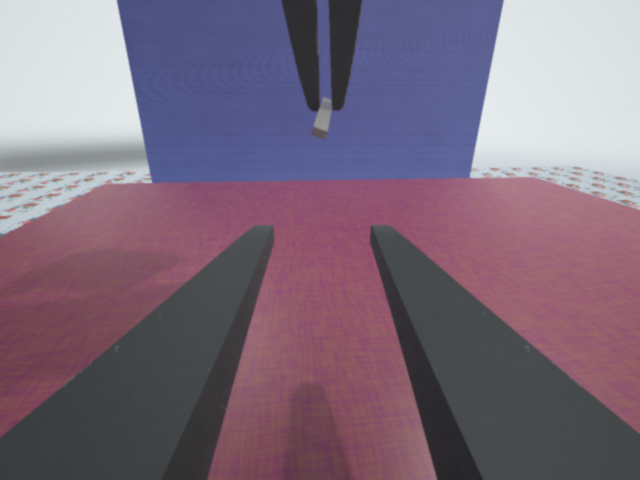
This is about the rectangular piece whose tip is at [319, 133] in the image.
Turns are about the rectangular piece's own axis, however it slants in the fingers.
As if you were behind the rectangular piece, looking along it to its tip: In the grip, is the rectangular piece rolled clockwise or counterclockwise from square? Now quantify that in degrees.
Counterclockwise, 24°

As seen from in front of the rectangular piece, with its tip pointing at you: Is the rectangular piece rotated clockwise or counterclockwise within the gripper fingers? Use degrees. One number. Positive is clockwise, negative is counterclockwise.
24

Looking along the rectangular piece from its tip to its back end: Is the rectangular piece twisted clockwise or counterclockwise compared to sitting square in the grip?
Clockwise

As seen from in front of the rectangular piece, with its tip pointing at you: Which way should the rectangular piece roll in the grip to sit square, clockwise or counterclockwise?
Counterclockwise
